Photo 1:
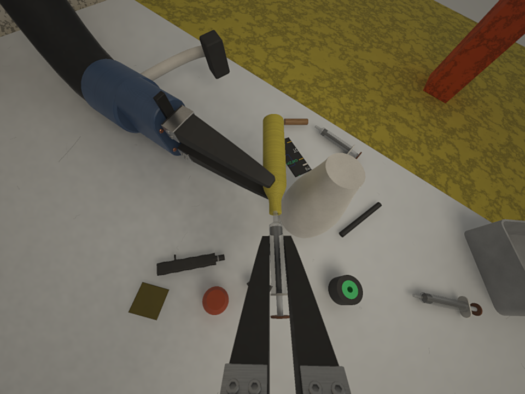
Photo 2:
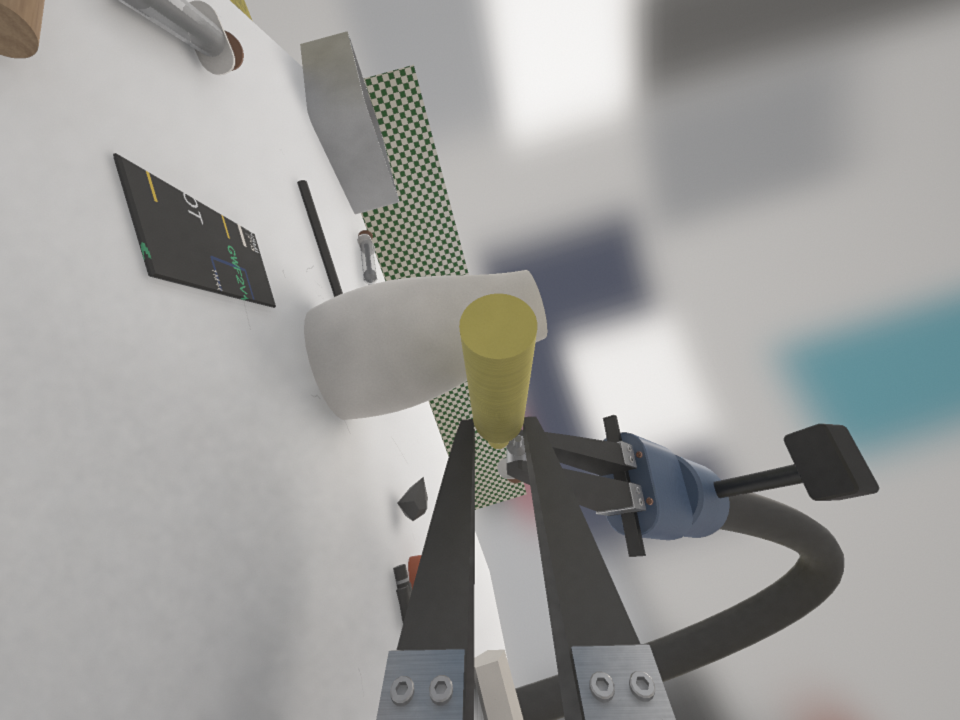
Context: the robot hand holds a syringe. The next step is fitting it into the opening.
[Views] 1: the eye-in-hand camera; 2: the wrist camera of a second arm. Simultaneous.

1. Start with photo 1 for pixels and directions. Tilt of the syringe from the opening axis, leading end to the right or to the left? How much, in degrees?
1.3° left
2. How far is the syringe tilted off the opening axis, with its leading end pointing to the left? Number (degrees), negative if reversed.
+1.3
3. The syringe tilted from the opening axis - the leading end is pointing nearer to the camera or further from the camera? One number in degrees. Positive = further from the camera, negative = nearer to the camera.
+1.0
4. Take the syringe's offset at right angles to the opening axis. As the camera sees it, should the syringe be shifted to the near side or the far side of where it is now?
the far side
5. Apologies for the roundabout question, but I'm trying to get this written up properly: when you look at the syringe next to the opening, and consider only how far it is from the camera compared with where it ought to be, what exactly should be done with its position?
Move it farther from the camera
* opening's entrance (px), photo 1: (275, 213)
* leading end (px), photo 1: (275, 211)
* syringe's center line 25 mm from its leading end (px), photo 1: (276, 239)
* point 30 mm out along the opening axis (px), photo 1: (276, 246)
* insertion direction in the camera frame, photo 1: [0.01, -0.92, 0.39]
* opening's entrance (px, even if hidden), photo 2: (498, 438)
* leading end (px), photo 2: (517, 438)
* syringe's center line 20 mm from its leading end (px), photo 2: (517, 448)
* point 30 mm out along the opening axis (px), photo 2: (498, 454)
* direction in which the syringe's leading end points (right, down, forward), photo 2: [-0.07, -0.47, -0.88]
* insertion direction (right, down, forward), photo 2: [-0.05, -0.49, -0.87]
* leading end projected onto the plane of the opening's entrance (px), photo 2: (517, 438)
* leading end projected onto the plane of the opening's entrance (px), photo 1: (275, 210)
